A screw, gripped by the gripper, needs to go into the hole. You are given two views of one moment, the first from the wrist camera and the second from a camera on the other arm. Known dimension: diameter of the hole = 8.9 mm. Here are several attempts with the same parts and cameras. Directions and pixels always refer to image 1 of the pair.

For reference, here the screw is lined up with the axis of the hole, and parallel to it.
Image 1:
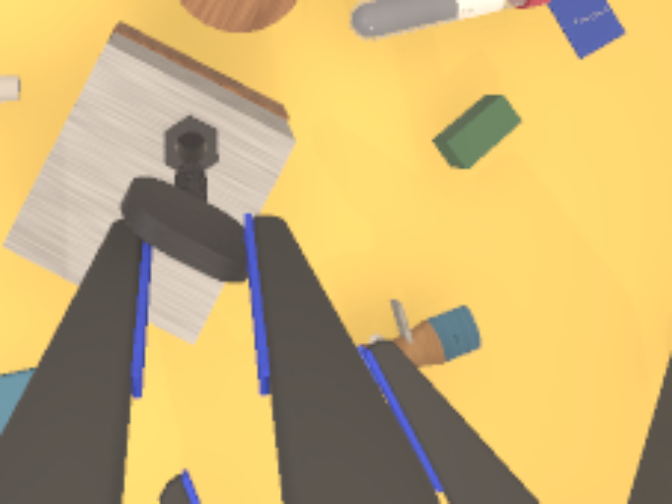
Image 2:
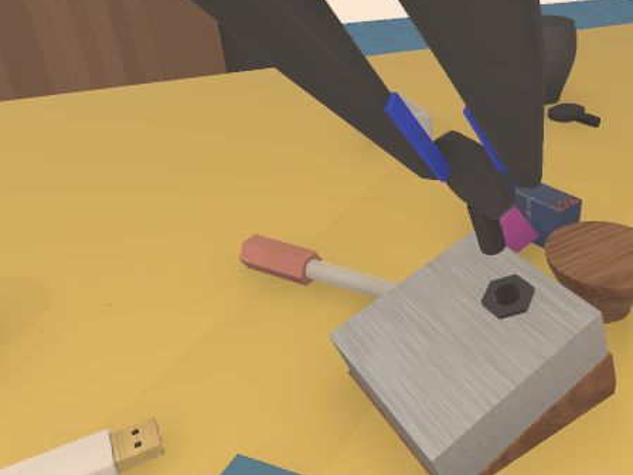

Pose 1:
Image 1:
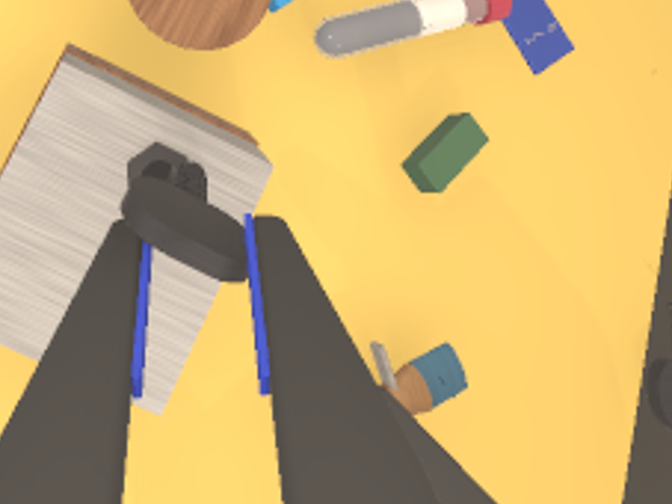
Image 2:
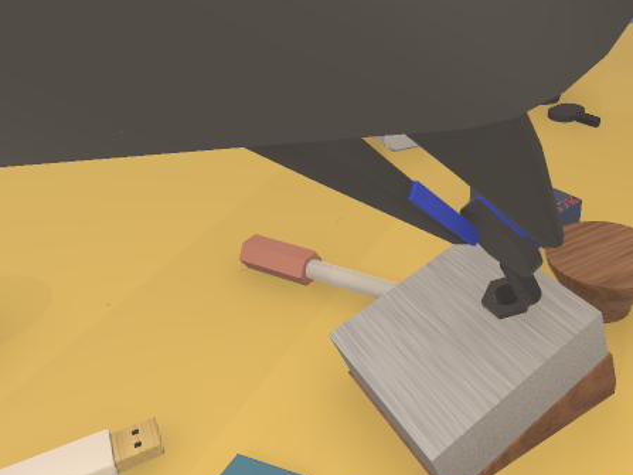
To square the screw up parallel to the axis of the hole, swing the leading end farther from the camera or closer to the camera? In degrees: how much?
1 degree farther
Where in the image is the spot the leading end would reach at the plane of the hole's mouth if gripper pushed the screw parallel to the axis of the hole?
(190, 176)

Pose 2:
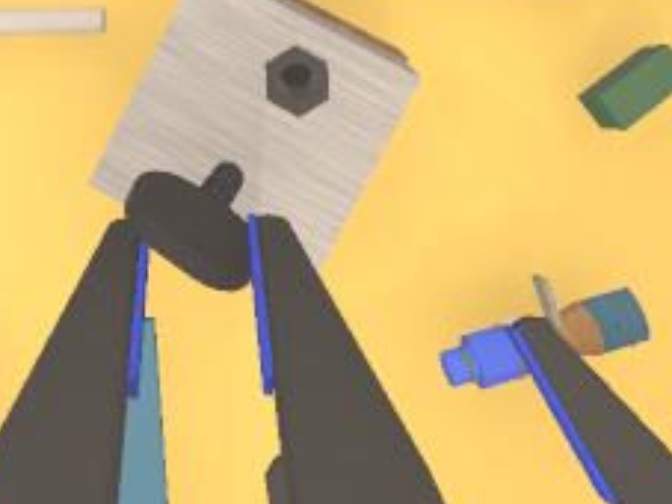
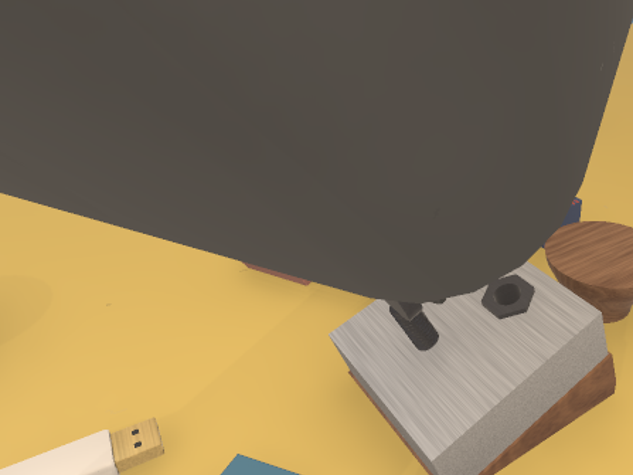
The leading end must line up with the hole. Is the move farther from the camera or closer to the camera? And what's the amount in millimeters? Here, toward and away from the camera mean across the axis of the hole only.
24.3 mm closer
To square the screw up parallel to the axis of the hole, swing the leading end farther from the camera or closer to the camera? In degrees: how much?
2 degrees farther
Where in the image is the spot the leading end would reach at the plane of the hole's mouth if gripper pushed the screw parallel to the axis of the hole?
(228, 175)

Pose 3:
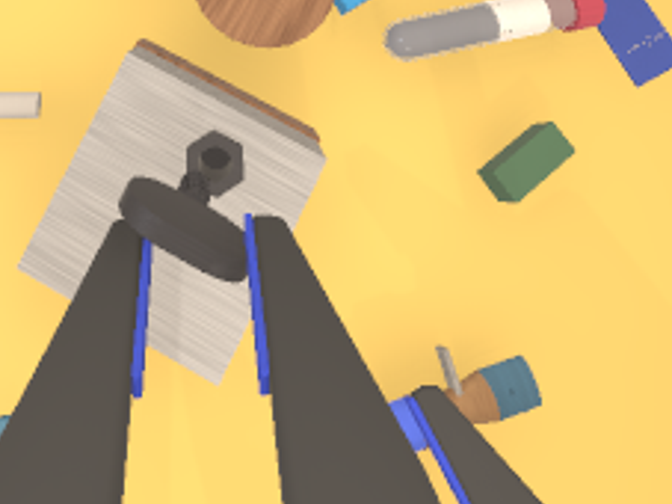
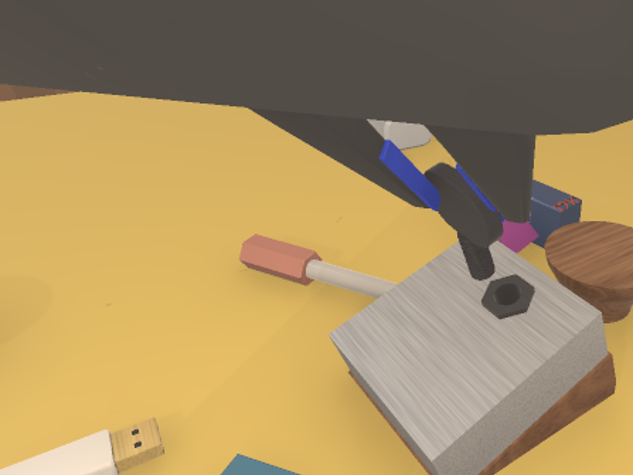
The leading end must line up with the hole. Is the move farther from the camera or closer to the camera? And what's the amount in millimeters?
2.9 mm closer
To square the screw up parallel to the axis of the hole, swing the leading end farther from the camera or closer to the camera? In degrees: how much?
0 degrees
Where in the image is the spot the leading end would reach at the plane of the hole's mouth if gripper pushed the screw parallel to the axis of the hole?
(197, 173)

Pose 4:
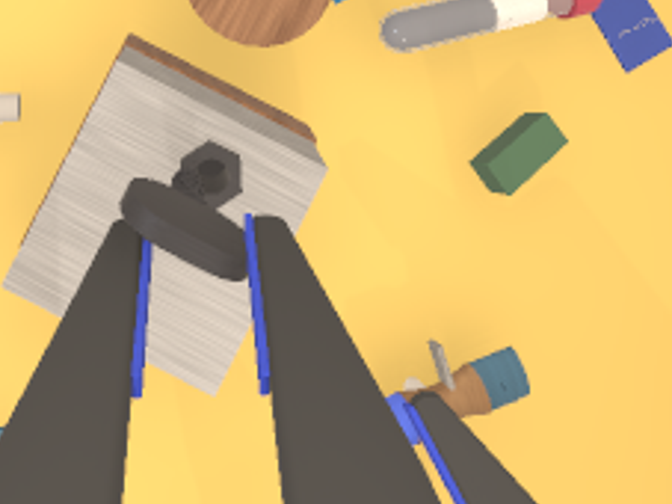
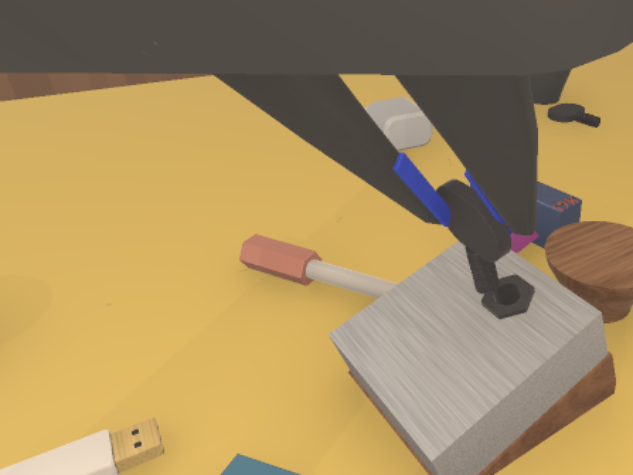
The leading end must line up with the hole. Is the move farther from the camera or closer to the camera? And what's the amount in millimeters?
0.3 mm closer
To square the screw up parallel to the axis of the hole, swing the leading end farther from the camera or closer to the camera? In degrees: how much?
3 degrees closer
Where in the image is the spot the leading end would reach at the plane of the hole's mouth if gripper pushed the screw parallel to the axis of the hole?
(187, 178)

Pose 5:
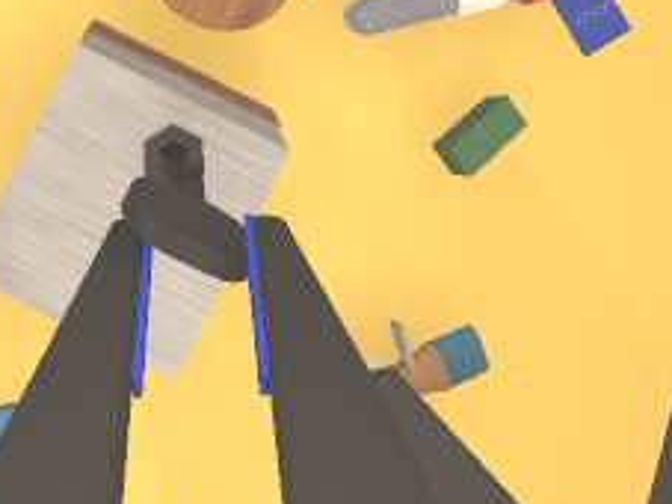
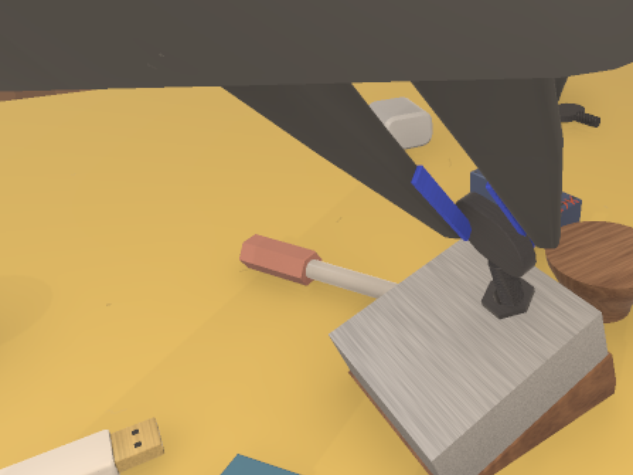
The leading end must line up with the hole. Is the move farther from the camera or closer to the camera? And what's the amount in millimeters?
3.2 mm closer
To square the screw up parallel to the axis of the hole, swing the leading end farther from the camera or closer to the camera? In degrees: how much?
0 degrees
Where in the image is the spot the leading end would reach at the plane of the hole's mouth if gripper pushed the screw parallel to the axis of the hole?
(186, 172)
